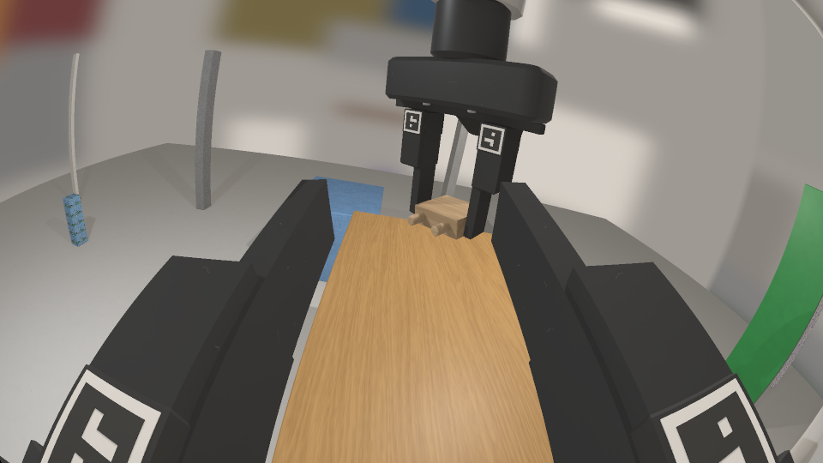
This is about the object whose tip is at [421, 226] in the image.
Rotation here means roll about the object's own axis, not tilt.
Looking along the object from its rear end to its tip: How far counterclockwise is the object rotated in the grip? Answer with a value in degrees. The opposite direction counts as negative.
-5.9

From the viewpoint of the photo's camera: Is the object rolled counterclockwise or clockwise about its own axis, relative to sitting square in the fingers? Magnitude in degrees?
Counterclockwise, 5.9 degrees

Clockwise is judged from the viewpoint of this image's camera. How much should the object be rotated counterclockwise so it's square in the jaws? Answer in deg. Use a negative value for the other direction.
-5.9
